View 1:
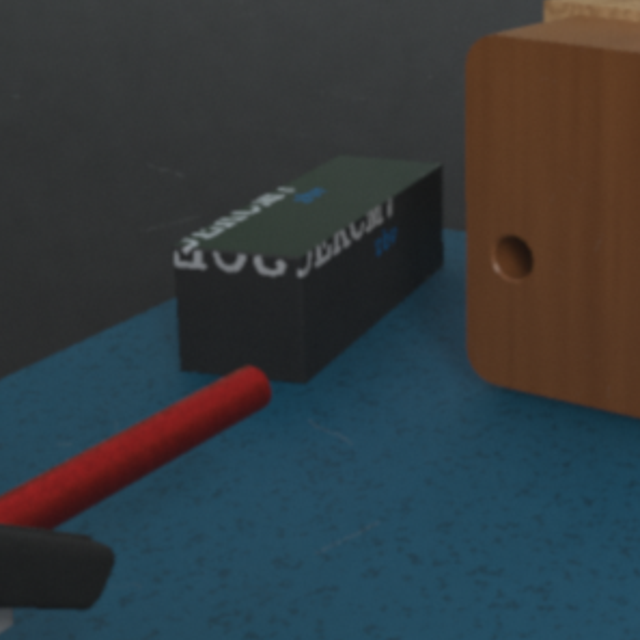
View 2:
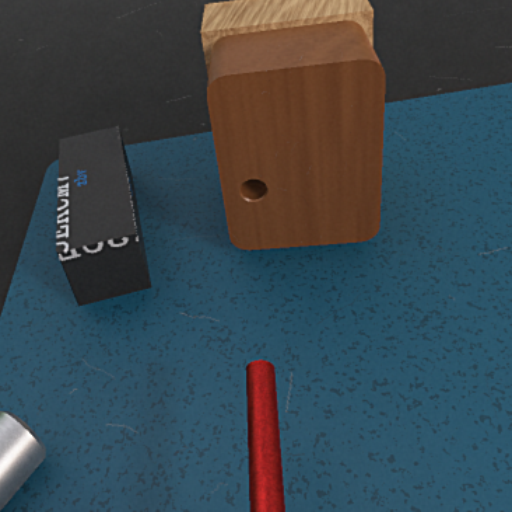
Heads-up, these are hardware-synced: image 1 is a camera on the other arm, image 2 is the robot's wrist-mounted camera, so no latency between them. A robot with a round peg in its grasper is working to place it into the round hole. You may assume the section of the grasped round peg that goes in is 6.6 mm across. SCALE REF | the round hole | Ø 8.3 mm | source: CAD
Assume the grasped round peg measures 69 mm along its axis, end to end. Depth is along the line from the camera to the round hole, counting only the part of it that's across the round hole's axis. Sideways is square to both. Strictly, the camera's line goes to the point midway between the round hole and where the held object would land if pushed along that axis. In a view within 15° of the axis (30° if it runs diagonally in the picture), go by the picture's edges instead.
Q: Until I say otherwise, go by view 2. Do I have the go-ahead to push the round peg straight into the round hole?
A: Yes. It's lined up and straight, so push it straight in.
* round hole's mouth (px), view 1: (512, 258)
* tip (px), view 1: (252, 388)
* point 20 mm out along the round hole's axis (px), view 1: (448, 290)
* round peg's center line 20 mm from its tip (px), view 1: (144, 448)
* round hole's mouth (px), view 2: (253, 190)
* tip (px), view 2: (260, 368)
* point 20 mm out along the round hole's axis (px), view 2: (254, 230)
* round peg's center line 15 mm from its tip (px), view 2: (263, 432)
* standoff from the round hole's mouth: 67.7 mm
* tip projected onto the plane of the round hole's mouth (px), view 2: (254, 190)
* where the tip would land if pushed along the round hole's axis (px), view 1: (513, 258)
